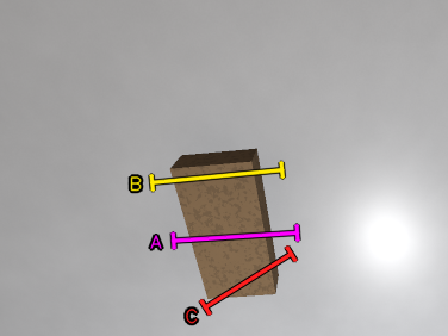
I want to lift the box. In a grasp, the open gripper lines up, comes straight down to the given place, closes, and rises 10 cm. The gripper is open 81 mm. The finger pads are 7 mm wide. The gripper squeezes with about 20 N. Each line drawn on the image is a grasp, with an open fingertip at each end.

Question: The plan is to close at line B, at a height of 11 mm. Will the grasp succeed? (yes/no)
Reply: yes
